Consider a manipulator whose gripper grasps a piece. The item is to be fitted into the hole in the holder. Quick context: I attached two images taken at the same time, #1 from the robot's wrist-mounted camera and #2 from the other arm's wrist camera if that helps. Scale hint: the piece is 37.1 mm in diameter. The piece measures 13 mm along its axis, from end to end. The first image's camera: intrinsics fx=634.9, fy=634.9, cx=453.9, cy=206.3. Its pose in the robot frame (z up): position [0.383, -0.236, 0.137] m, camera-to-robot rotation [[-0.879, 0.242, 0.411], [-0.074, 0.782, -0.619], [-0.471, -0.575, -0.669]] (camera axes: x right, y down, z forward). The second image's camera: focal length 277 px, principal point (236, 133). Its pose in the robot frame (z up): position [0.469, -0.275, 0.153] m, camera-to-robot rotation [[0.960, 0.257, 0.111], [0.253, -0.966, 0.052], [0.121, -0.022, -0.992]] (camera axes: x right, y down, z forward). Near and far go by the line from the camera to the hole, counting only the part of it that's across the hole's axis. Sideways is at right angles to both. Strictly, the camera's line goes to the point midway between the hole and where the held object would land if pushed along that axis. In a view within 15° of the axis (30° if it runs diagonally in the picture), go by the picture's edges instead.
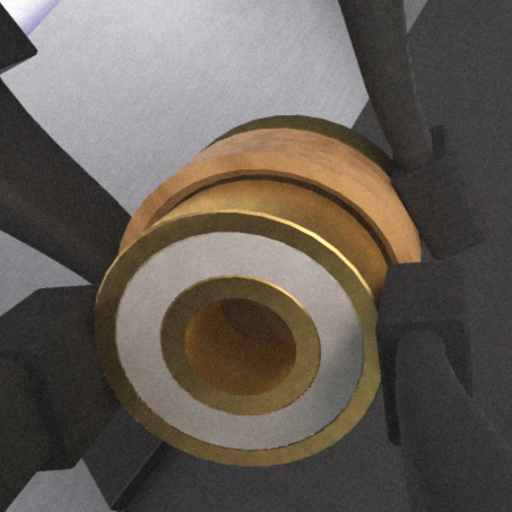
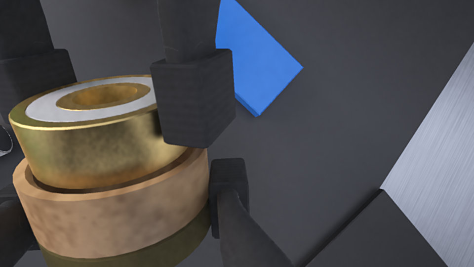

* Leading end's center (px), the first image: (267, 301)
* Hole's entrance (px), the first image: (269, 297)
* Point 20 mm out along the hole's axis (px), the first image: (228, 381)
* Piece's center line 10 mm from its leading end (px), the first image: (247, 336)
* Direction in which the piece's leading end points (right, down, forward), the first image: [-0.01, -0.31, 0.95]
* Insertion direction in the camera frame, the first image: [-0.03, -0.37, 0.93]
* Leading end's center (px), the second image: (118, 143)
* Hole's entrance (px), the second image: (119, 148)
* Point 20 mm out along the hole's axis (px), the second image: (101, 68)
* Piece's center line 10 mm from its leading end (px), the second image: (108, 106)
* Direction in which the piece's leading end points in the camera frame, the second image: [0.05, 0.90, 0.44]
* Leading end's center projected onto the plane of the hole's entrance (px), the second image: (119, 147)
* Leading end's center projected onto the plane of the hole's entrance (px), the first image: (270, 297)
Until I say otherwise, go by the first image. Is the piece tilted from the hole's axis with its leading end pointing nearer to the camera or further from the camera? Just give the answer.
Further
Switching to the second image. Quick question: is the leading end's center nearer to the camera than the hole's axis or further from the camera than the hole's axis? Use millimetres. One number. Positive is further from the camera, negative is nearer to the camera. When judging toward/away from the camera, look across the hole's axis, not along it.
0
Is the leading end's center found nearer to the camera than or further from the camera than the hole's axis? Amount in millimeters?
0 mm
